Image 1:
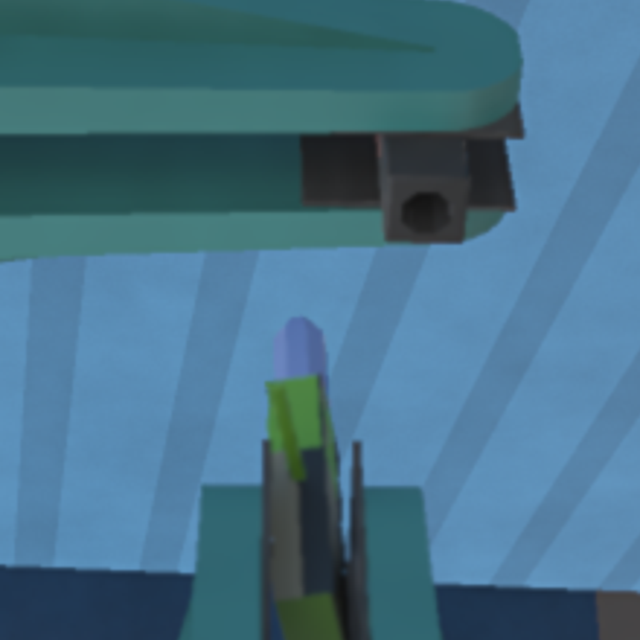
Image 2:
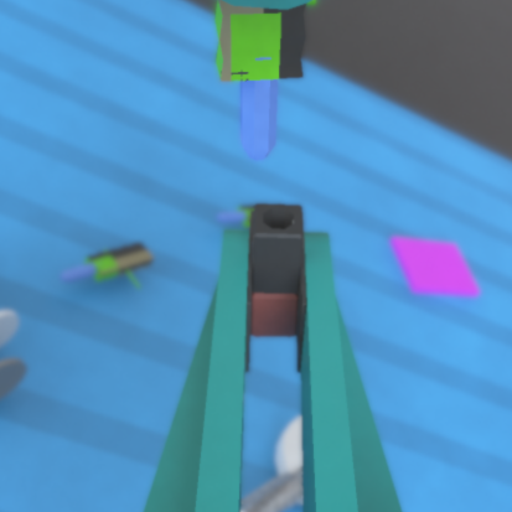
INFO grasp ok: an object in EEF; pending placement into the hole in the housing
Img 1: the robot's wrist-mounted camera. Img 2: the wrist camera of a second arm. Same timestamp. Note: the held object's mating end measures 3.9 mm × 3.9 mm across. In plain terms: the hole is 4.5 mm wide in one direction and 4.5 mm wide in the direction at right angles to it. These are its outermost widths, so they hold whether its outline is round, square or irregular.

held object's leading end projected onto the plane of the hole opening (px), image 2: (255, 275)
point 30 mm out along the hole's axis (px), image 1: (447, 441)
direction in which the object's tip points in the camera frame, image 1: [-0.12, -0.71, 0.70]
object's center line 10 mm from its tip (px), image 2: (259, 79)
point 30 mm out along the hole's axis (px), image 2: (287, 30)
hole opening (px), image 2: (278, 218)
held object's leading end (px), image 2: (257, 155)
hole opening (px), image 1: (426, 213)
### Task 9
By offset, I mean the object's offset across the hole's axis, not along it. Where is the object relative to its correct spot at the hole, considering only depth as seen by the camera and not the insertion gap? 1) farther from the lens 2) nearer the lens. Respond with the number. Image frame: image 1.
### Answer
2
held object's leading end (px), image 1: (299, 327)
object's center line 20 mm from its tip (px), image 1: (307, 503)
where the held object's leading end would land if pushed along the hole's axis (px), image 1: (297, 178)
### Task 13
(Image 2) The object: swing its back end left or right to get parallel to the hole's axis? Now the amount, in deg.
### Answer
0 degrees
